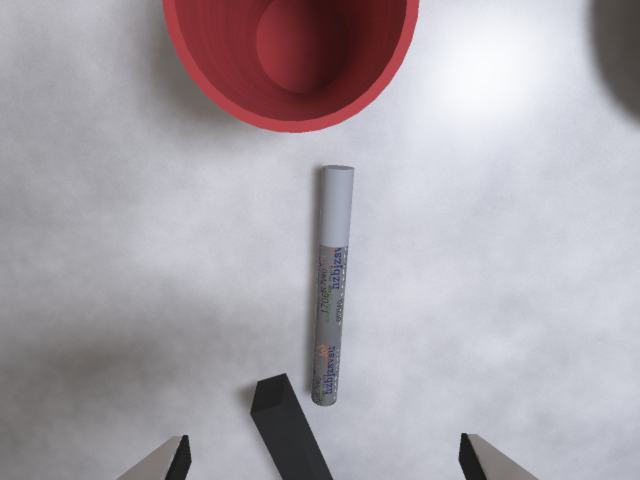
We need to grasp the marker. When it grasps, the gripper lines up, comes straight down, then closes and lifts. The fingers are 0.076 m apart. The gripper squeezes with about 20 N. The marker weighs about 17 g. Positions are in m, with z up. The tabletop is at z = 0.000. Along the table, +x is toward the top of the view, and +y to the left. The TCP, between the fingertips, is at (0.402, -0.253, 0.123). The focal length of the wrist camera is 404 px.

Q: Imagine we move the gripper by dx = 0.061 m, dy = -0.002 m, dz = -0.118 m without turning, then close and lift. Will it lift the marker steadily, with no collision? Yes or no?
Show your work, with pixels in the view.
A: Open fingertips: (253, 170) and (401, 168)
Their height above the table: 0.005 m
Way in: clear.
The fingers overlap it by 0.011 m from their tips.
Width at the pads: 0.015 m
Once gripped, the pads press on it head-on.
Weight: about 17 g
Center of mass: (330, 292), 0.068 m horizontally from the middle of where it's gripped
The pads can hold that.
Answer: Yes

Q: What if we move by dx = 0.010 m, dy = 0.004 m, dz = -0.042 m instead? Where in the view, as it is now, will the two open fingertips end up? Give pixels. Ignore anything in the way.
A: (211, 336) and (415, 334)

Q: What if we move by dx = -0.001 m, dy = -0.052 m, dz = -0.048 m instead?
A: (359, 354) and (551, 352)

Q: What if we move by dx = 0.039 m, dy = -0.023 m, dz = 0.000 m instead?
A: (264, 324) and (565, 322)

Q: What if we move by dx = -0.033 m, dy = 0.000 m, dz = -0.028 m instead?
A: (222, 459) and (425, 457)

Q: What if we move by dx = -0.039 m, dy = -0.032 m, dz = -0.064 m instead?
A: (310, 402) and (474, 401)

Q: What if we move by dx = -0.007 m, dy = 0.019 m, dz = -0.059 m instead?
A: (190, 350) and (368, 349)

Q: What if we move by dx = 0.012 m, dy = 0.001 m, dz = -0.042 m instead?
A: (218, 333) and (422, 332)
